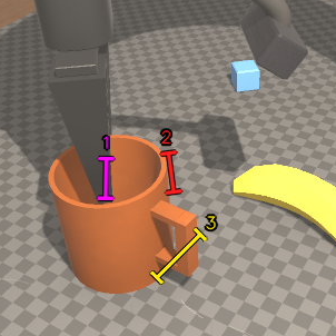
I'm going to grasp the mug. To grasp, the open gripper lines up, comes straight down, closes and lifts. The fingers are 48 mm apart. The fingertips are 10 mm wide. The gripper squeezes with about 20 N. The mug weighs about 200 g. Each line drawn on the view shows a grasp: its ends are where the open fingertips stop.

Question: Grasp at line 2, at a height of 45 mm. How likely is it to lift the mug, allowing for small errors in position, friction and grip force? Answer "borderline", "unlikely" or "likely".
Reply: unlikely
